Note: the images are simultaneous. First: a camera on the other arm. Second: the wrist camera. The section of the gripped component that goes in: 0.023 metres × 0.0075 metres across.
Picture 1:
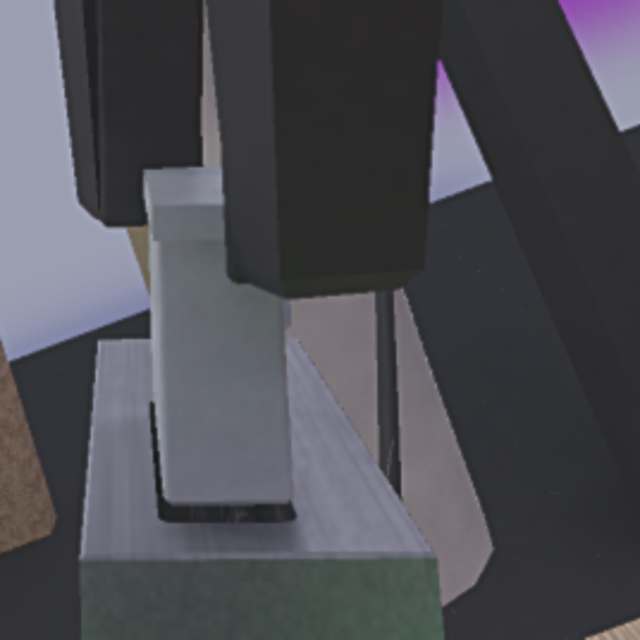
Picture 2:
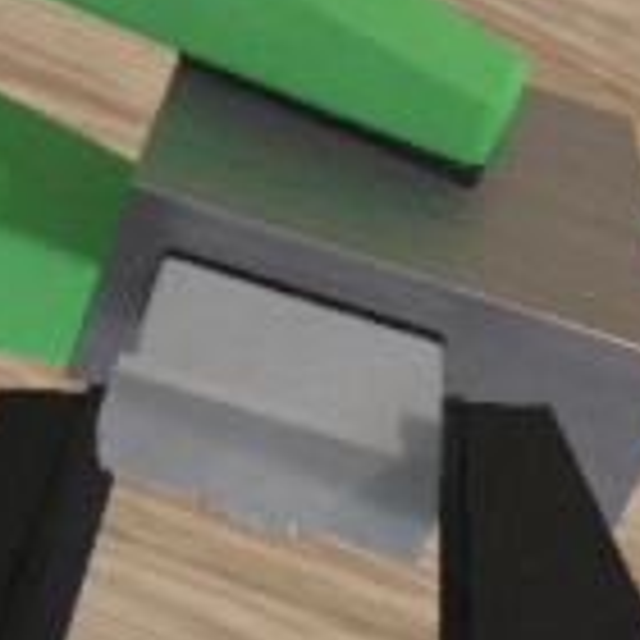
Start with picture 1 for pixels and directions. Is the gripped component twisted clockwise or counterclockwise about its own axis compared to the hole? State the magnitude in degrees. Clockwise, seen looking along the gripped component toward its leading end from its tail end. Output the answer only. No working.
0°
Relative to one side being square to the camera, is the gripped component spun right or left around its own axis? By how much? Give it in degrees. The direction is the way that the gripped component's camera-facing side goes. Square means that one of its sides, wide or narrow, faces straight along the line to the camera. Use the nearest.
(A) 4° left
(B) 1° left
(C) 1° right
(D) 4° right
D
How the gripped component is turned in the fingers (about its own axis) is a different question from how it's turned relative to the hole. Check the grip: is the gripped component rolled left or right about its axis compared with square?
Left
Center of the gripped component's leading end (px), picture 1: (213, 439)
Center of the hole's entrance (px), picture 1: (212, 451)
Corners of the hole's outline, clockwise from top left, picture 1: (148, 399), (251, 398), (300, 522), (158, 523)
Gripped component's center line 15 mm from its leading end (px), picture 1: (204, 202)
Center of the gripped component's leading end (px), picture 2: (290, 338)
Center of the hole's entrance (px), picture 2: (292, 332)
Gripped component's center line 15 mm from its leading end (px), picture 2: (271, 456)
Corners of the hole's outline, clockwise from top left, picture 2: (163, 244), (449, 336), (415, 416), (134, 328)
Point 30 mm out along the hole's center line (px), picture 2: (247, 601)
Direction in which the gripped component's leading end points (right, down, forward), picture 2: [0.02, -0.35, 0.94]
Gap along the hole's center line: 0.7 mm
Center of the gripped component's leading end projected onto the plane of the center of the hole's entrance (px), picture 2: (291, 333)
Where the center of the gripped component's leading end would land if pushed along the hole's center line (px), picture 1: (214, 451)
